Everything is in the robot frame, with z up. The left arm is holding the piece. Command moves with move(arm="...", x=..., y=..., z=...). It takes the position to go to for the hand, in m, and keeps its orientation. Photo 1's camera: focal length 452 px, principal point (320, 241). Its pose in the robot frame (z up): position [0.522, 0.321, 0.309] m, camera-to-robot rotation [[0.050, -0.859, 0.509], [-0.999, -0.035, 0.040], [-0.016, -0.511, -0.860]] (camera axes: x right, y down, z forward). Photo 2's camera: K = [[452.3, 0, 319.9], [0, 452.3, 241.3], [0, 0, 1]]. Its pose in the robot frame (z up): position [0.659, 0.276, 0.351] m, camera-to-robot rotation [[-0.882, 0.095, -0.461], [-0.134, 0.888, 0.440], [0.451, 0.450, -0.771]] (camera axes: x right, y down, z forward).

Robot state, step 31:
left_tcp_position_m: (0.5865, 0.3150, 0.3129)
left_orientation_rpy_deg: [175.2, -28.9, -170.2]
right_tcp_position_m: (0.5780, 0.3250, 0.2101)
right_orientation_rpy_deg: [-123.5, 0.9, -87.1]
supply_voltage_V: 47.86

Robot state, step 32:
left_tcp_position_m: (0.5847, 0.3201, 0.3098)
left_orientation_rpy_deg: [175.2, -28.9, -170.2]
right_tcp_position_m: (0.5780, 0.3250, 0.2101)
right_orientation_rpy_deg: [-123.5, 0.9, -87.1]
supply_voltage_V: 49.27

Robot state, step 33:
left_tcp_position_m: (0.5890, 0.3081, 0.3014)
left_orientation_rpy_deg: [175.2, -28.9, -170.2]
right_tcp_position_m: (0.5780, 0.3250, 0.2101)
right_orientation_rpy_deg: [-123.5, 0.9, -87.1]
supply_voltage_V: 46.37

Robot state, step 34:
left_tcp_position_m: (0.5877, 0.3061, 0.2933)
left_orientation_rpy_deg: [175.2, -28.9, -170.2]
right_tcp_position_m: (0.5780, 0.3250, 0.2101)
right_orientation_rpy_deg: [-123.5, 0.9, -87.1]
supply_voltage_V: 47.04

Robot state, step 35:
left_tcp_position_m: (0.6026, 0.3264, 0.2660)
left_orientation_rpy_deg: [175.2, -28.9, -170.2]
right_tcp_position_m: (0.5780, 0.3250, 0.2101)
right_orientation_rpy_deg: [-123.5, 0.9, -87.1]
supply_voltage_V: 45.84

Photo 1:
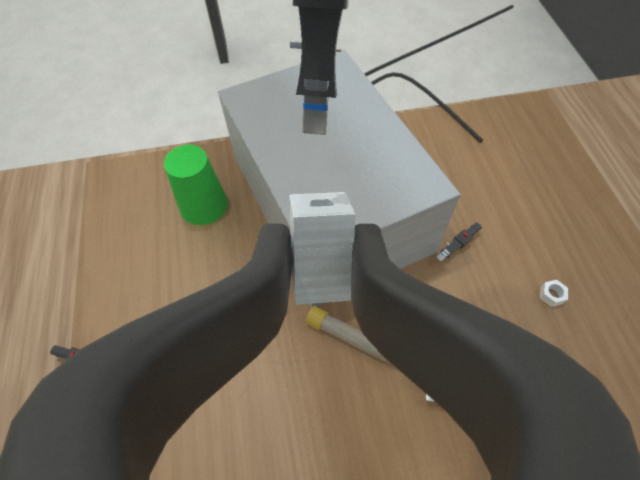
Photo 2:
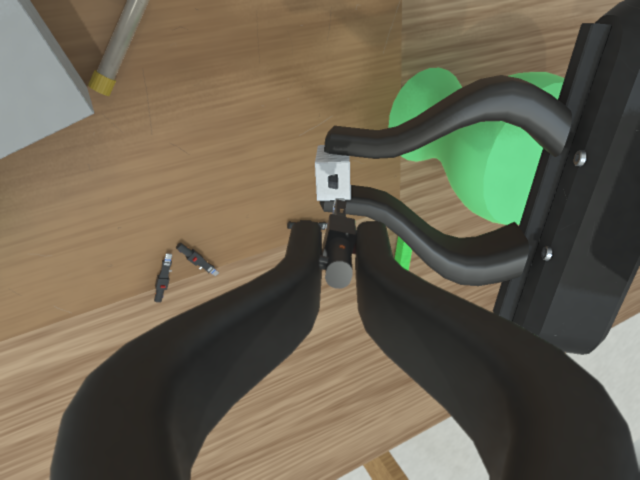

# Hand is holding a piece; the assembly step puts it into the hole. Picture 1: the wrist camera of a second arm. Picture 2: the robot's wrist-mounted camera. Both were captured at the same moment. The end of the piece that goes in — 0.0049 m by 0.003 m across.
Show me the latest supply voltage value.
45.84 V

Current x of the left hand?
0.6026 m

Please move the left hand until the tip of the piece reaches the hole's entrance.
move(arm="left", x=0.5962, y=0.3250, z=0.2503)

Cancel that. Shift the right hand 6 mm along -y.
move(arm="right", x=0.5780, y=0.3190, z=0.2101)
